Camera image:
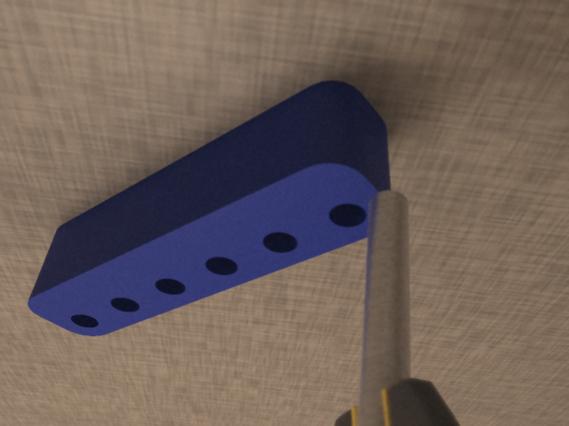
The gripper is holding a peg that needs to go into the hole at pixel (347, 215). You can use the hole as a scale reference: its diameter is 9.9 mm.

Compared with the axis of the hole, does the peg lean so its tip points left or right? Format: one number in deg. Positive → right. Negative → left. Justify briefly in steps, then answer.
Tip at [389, 200]
30 mm back along its center line: [386, 307]
If it were straight, that would be at [396, 311]
The difference has a component of 9.7 px left
At about 4.97 px/mm, that's 9.7 / 4.97 = 2.0 mm
Its rear end leans asin(2.0 / 30) = 4° that way, so its tip points right
Final answer: +4
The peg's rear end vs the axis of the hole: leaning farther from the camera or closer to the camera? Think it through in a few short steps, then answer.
Tip at [389, 200]
30 mm back along its center line: [386, 307]
If it were straight, that would be at [396, 311]
The difference has a component of 3.3 px closer to the camera
At about 2.45 px/mm, that's 3.3 / 2.45 = 1.3 mm
Its rear end leans asin(1.3 / 30) = 2° that way, so its tip points farther from the camera
Final answer: Closer
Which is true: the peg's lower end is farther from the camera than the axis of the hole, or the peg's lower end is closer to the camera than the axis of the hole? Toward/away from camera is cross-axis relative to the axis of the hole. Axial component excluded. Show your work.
Tip at [389, 200], hole at [347, 215]
Gap along the axis ≈ 5.1 mm
Pushed straight in, it lands at [388, 184]
Its miss has a component of 29.7 px closer to the camera
Scale that way ≈ 2.56 px/mm
Offset = 29.7 / 2.56 = 11.6 mm
Final answer: Closer
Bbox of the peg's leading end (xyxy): [374, 190, 403, 209]
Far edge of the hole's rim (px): [348, 227]
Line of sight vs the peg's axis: 47°
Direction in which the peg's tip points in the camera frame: [0.14, -0.75, 0.65]
